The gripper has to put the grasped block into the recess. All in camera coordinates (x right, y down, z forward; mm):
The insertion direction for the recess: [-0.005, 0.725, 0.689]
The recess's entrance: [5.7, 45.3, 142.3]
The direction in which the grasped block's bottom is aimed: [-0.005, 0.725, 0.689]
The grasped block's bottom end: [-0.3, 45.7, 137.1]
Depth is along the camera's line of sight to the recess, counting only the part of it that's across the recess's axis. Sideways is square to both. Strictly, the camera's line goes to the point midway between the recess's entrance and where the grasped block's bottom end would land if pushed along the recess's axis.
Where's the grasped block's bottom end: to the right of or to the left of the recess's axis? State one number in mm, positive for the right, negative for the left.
-5.8
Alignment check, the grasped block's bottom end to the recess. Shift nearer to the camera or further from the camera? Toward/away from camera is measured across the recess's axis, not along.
Further
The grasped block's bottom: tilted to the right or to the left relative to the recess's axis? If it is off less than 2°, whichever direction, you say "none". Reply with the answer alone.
none
